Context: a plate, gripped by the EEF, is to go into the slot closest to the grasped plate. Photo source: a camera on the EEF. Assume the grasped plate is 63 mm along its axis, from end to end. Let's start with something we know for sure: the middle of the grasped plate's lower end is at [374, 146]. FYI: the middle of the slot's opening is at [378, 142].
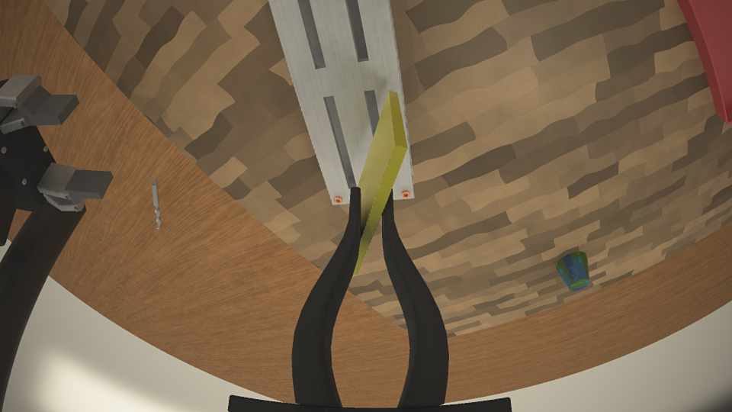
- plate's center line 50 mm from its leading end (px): [373, 201]
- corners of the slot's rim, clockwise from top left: [363, 91], [374, 89], [391, 185], [382, 185]
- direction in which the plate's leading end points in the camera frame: [0.02, -0.60, 0.80]
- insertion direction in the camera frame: [0.06, -0.69, 0.72]
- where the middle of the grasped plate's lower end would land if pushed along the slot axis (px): [375, 134]

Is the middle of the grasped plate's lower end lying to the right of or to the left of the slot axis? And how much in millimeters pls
left, 2 mm

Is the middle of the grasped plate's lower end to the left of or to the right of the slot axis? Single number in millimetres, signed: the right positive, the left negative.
-2

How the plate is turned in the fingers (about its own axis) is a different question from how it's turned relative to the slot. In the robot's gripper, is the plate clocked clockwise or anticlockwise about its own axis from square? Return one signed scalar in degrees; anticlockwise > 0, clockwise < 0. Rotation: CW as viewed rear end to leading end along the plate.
-16

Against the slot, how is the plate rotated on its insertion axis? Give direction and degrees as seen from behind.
Clockwise 25°

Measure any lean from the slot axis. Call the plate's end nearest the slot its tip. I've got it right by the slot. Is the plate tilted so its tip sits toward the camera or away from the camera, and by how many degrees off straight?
Tip away from the camera, 7°

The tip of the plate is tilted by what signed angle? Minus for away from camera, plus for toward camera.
-7°

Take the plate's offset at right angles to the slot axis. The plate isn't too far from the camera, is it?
No, it isn't.

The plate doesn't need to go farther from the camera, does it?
Yes, it does.
